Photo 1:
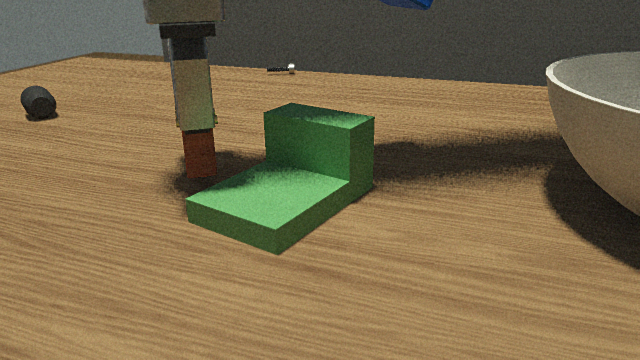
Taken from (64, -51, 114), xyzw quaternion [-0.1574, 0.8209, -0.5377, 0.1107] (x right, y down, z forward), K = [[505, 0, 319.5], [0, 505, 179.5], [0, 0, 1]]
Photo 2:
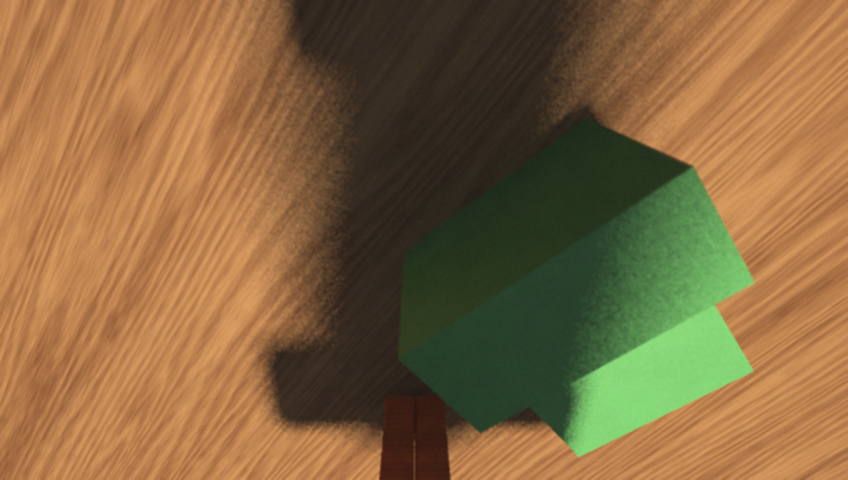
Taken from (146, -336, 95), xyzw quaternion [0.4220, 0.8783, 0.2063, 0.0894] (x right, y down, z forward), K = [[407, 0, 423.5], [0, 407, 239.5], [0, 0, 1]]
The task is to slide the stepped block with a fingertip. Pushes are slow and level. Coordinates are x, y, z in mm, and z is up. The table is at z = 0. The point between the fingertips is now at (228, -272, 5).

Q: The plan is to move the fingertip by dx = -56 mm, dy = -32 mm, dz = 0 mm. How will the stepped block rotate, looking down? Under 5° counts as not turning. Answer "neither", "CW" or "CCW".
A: CW

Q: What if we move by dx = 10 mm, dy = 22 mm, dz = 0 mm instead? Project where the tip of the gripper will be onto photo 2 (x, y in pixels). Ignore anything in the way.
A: (447, 460)
